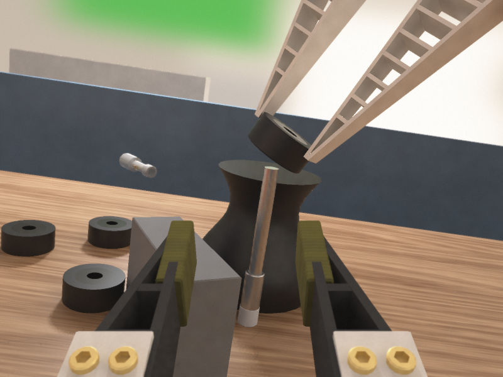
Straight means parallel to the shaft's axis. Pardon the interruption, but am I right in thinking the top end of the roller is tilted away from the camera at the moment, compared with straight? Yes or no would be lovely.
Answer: No
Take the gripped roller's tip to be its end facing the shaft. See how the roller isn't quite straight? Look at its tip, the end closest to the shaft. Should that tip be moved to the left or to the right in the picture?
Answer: Right
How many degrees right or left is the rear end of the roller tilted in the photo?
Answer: 28° right.
